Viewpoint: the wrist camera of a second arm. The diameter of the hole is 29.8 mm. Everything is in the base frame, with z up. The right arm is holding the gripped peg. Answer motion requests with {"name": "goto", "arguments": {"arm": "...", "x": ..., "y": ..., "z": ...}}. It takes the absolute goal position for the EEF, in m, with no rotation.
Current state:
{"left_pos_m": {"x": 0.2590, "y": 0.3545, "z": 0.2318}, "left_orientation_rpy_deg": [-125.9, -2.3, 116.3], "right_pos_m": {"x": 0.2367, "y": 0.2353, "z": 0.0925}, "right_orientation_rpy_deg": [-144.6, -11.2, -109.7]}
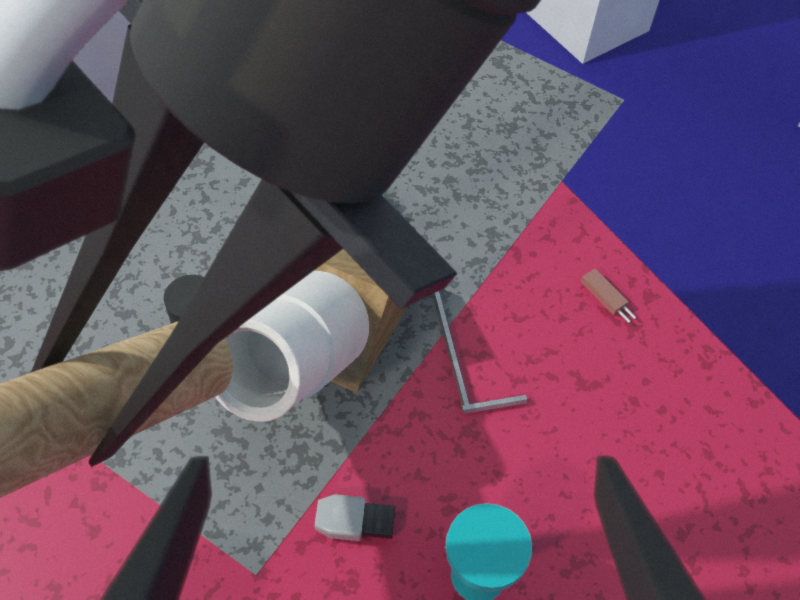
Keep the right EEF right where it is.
{"name": "goto", "arguments": {"arm": "right", "x": 0.2367, "y": 0.2353, "z": 0.0925}}
